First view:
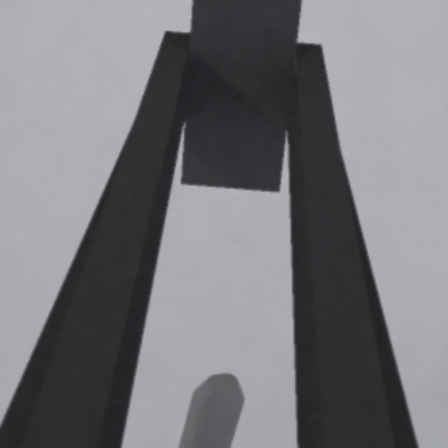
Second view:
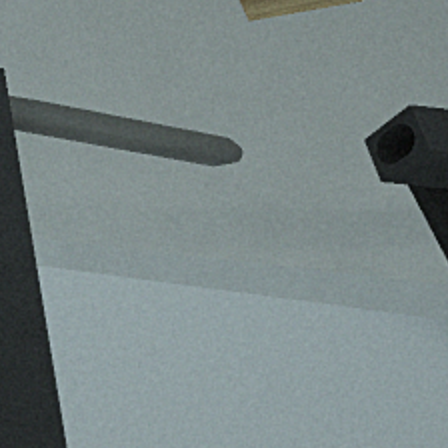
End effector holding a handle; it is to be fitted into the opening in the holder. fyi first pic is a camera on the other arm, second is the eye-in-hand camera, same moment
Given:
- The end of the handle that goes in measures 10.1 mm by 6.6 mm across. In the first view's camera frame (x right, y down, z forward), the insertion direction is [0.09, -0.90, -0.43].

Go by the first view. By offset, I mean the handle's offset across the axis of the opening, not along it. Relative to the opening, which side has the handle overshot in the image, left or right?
Right
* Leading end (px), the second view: x=234, y=154
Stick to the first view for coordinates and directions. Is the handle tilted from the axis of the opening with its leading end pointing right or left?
Right
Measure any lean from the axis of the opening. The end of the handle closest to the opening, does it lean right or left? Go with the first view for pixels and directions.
It leans right.
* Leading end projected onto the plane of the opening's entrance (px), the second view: x=399, y=171
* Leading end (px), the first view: x=222, y=382
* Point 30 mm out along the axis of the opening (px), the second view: x=282, y=132
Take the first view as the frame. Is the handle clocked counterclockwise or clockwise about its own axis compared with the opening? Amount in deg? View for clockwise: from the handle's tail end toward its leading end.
22 degrees clockwise
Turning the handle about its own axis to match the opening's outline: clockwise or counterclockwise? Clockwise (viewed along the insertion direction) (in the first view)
Counterclockwise
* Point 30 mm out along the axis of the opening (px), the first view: x=219, y=300
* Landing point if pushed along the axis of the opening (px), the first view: x=241, y=190
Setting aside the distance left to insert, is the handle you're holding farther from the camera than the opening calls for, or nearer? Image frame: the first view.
Nearer
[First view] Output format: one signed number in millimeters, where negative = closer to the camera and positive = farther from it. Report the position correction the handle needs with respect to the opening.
6.7
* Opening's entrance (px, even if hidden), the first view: x=232, y=165
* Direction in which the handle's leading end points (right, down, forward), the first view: [0.22, -0.88, -0.43]
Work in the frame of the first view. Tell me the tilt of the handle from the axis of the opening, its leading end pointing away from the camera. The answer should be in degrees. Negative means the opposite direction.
0
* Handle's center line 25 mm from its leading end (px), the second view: x=139, y=136
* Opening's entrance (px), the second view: x=394, y=144
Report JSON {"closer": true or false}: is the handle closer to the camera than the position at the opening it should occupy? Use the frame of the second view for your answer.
{"closer": true}
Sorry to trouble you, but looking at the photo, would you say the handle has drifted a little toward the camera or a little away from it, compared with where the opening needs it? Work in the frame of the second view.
toward
